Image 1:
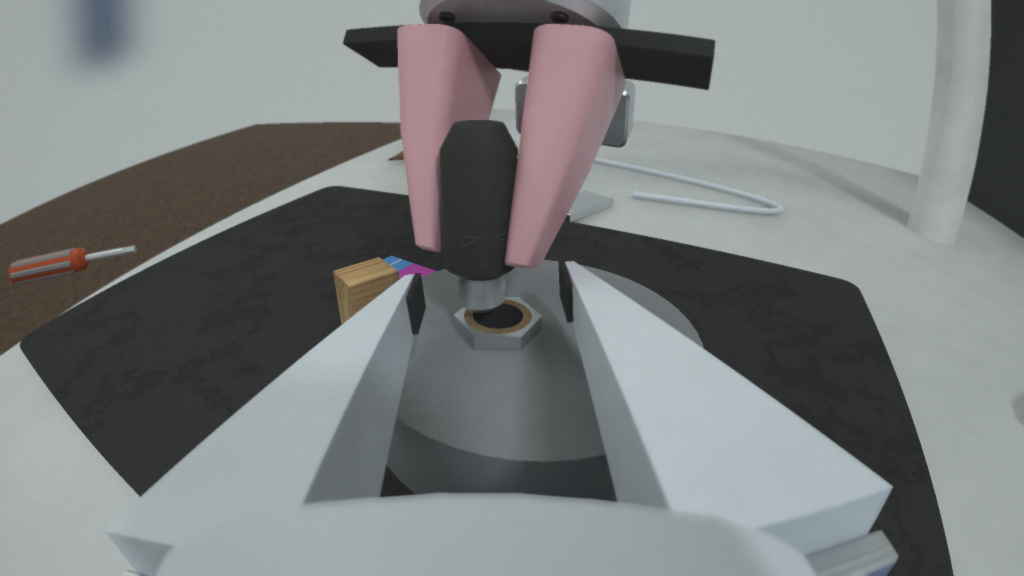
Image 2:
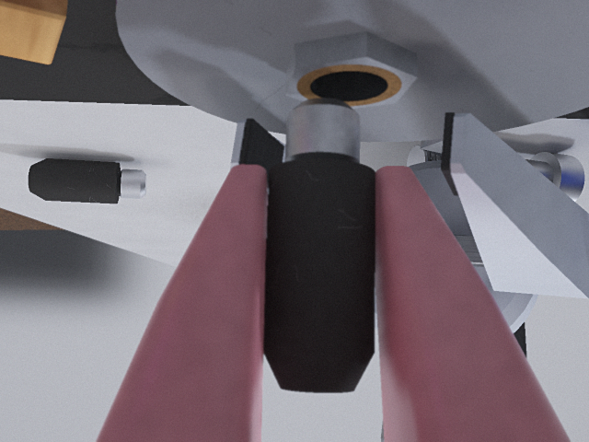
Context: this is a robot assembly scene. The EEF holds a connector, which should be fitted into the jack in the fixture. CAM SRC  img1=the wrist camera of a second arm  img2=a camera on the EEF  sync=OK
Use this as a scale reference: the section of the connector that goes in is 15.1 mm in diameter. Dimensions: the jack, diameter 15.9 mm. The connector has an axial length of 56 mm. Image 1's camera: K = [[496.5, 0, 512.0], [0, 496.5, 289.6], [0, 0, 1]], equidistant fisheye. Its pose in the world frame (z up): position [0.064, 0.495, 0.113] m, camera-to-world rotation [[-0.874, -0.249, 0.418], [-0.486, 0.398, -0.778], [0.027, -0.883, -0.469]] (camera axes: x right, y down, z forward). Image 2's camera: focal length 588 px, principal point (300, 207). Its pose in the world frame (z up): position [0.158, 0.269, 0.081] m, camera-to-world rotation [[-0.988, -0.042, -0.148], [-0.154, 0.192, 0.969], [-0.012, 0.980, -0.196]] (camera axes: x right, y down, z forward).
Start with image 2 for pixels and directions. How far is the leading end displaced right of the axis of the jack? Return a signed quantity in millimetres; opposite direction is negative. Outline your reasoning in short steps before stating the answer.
Leading end at (323, 107), jack at (348, 87)
Gap along the axis ≈ 3.8 mm
Pushed straight in, it lands at (323, 90)
Its miss has a component of 25.2 px left
Scale that way ≈ 4.88 px/mm
Offset = 25.2 / 4.88 = 5.2 mm
Answer: -5.2

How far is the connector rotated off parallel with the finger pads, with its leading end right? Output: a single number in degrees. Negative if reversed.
1

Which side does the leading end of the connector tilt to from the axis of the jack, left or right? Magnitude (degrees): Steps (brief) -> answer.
Leading end at (323, 107)
50 mm back along its center line: (317, 358)
If it were straight, that would be at (322, 358)
The difference has a component of 4.6 px left
At about 5.31 px/mm, that's 4.6 / 5.31 = 0.9 mm
Its rear end leans asin(0.9 / 50) = 1° that way, so its leading end points right
Answer: 1° right

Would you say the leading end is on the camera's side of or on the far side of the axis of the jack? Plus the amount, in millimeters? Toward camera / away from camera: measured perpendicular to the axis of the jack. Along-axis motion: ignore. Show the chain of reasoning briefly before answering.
Image 2: leading end at (323, 107), jack at (348, 87)
Image 1: leading end at (480, 304), jack at (497, 315)
Let g be the gap along the axis, d the offset away from image 2's camera, and s the offset to the right in image 2
s ≈ -5.2 mm
In image 2 it looks 4.1 mm out along the axis: 0.92 g + 0.39 d + 0.01 s = 4.1
In image 1 it looks 3.4 mm out along the axis: 0.86 g - 0.49 d - 0.16 s = 3.4
Solving: g = 3.9 mm, d = 1.5 mm
Answer: 1.5 mm to the far side

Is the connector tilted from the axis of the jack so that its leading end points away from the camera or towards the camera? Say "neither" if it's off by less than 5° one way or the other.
neither
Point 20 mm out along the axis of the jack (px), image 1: (498, 257)
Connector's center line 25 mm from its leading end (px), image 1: (479, 228)
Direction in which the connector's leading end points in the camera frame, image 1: [-0.01, 0.89, 0.46]
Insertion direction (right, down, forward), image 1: [-0.03, 0.88, 0.47]
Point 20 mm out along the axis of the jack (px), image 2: (349, 182)
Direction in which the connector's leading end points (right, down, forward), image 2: [0.03, -0.98, 0.20]
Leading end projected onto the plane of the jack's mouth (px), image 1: (480, 314)

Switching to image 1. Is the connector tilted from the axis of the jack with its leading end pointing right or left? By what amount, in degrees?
1° right
